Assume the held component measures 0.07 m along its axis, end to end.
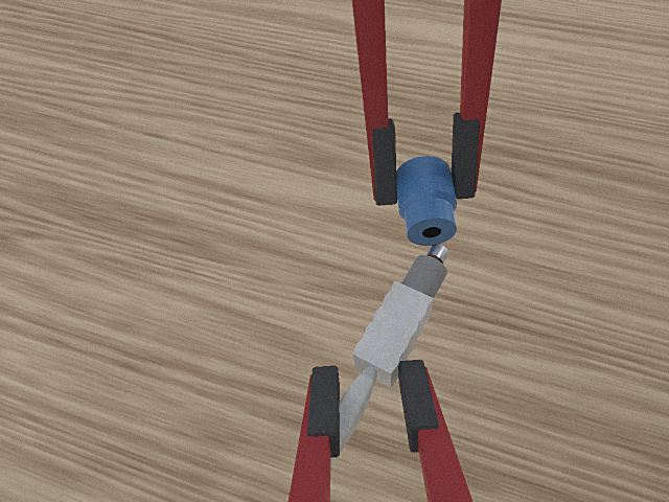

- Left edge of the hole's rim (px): (422, 234)
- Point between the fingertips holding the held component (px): (368, 373)
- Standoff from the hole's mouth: 6.6 mm
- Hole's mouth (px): (431, 232)
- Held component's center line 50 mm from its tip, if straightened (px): (469, 421)
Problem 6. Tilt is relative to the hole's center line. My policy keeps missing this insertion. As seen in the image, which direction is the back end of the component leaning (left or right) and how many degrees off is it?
Left, 32 degrees
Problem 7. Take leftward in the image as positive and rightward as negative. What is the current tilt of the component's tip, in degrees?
-32°
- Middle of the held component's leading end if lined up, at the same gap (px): (434, 251)
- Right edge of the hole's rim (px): (441, 230)
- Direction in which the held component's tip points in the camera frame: [0.50, -0.75, 0.43]
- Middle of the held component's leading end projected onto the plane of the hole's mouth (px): (437, 231)
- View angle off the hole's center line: 57°
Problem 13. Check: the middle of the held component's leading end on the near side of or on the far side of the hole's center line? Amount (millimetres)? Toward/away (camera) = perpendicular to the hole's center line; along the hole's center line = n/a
Near side, 0.3 mm
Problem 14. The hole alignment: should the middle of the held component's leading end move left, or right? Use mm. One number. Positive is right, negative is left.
-1.7
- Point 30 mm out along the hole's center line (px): (446, 323)
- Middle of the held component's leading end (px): (440, 249)
